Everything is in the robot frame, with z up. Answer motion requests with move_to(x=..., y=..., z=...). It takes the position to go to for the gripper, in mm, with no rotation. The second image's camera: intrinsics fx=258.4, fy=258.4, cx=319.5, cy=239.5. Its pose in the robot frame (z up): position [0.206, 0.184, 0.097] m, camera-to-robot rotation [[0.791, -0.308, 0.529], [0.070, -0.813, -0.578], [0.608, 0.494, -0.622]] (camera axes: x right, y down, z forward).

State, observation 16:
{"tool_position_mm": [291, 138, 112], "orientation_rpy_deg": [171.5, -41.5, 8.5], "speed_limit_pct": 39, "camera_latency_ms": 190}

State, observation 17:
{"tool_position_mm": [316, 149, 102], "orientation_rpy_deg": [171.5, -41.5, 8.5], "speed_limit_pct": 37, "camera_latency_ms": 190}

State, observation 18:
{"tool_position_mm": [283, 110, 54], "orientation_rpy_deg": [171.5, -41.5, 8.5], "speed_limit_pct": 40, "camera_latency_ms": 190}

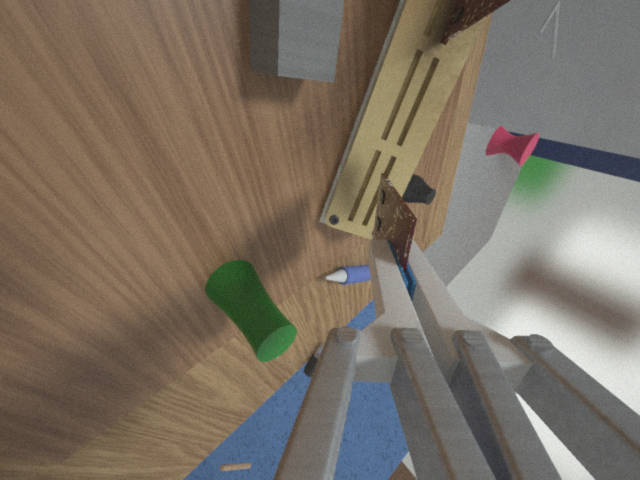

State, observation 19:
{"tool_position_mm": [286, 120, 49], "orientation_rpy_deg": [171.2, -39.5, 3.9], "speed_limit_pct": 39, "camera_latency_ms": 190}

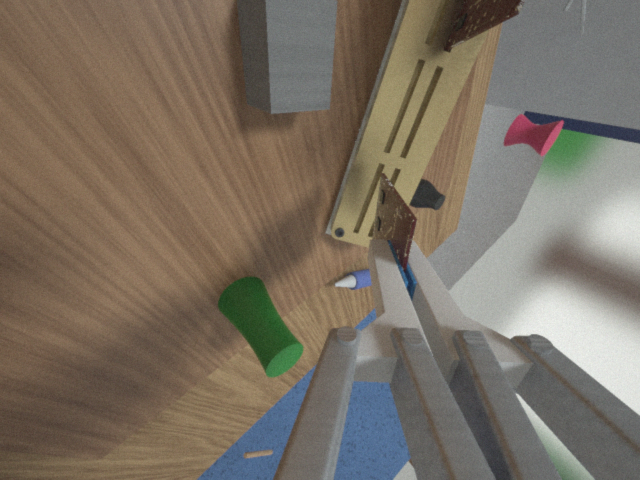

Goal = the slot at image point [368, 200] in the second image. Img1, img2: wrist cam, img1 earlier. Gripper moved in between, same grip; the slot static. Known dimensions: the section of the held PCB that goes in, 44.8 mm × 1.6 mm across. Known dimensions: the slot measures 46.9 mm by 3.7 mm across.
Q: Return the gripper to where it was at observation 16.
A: move_to(x=291, y=138, z=112)
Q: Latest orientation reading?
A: [171.2, -39.5, 3.9]
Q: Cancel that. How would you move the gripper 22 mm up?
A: move_to(x=286, y=120, z=71)
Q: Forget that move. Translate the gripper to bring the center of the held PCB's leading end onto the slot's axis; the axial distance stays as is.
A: move_to(x=286, y=120, z=49)
